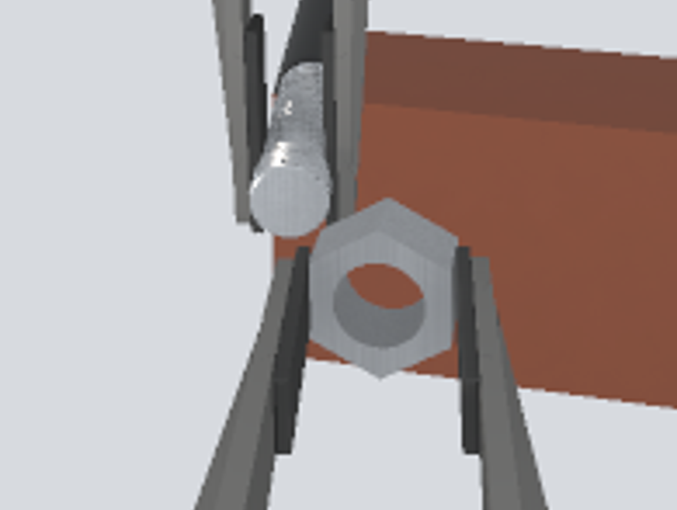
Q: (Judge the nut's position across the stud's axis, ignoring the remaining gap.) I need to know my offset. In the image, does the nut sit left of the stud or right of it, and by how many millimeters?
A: Right of it, 16 mm
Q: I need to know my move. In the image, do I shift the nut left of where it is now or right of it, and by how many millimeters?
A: Left of it, 16 mm
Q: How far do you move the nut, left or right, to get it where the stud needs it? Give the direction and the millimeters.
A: 16 mm left
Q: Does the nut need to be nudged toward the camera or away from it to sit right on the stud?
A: Toward it
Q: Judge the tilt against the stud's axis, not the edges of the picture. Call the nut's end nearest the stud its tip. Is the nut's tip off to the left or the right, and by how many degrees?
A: The right, 7°
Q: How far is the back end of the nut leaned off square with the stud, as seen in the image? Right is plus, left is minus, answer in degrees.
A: -7°
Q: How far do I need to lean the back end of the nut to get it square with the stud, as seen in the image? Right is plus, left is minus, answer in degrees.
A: 7°
